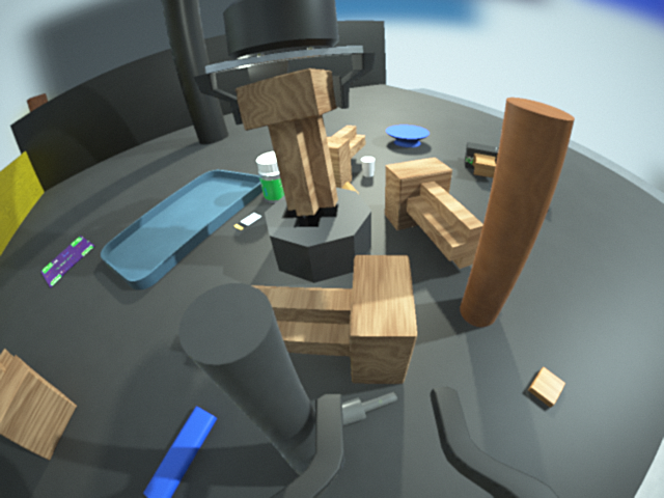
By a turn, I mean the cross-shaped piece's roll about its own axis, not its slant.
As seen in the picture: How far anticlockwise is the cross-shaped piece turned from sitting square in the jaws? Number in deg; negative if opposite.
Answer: -26.0
